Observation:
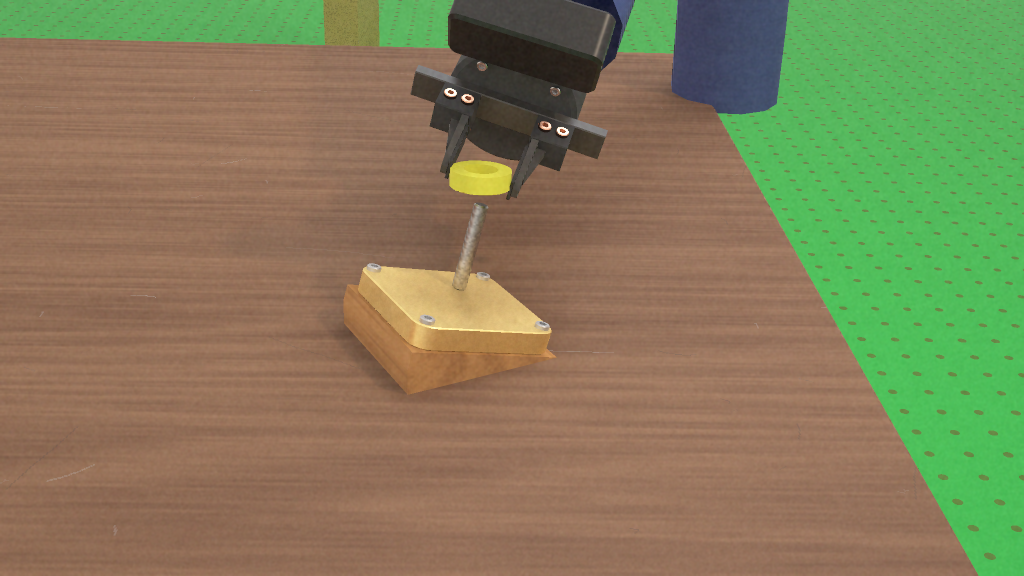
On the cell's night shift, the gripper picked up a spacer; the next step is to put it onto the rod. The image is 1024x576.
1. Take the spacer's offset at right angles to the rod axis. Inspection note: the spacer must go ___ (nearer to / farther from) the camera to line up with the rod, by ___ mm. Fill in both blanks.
Farther from, 4 mm

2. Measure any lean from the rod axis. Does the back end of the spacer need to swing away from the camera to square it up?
Yes

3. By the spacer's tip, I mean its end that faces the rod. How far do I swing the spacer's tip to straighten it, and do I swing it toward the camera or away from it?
4°, toward the camera

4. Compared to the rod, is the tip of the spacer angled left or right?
Right.

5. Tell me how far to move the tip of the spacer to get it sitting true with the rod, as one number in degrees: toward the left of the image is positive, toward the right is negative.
11°
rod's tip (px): (481, 204)
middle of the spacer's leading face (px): (480, 186)
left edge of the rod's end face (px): (475, 202)
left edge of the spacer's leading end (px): (449, 184)
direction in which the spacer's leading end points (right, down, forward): [-0.06, 0.93, 0.36]
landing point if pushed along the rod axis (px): (474, 205)
